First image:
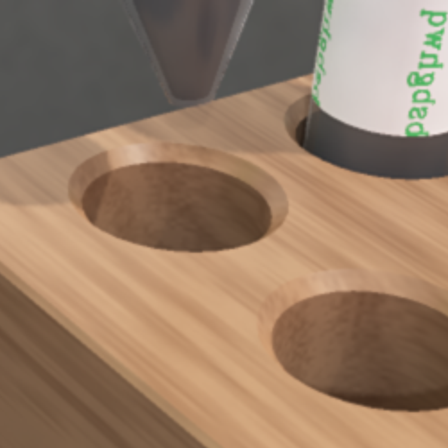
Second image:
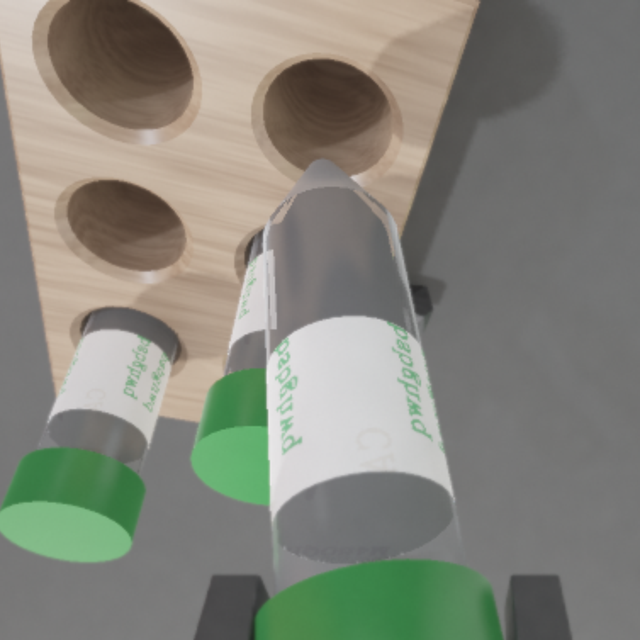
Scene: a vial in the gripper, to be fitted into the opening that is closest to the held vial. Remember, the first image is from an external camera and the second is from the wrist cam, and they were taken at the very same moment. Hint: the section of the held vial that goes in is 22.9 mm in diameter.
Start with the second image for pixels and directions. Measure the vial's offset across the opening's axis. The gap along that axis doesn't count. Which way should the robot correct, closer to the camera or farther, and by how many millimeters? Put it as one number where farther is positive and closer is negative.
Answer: -1 mm
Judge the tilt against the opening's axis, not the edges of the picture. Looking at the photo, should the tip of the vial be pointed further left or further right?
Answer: It should be pointed further right.
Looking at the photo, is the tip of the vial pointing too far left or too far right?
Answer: It's pointing too far left.
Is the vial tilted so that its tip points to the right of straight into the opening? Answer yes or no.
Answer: no
